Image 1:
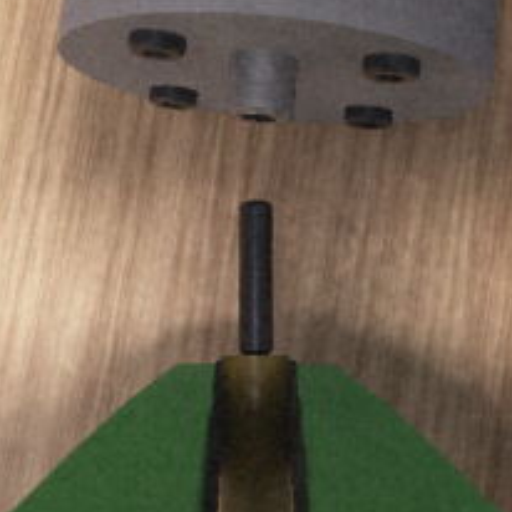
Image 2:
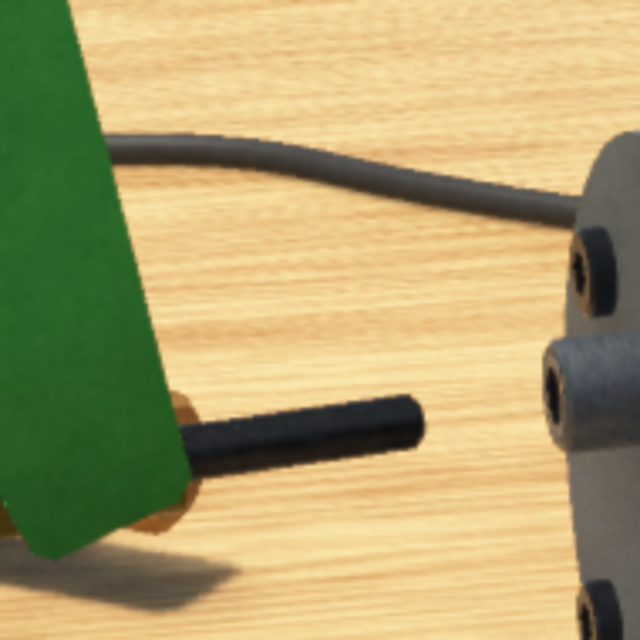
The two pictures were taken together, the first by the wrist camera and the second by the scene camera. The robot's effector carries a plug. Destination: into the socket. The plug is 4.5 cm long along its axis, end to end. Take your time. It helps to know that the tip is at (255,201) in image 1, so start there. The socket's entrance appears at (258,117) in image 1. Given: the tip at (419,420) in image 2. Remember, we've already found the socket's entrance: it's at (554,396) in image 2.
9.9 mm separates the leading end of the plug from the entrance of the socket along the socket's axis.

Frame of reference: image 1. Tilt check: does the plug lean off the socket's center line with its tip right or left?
left
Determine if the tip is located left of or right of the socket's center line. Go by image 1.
right
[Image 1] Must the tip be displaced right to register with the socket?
no
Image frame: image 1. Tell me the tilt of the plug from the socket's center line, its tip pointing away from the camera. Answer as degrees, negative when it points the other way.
-1
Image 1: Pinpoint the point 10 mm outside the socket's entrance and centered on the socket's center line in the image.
(249,201)
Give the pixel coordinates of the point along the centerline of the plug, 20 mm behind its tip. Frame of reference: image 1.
(255,372)
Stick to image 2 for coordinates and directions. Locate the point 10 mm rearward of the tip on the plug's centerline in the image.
(283,439)
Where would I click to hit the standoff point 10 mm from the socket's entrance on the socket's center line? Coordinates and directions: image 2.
(416,409)
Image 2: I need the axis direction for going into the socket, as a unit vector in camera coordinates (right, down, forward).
[0.99, -0.09, 0.13]
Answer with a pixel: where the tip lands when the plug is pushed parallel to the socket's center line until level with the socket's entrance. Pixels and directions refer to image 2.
(557,407)
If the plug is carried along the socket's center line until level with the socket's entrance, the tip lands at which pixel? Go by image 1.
(264,119)
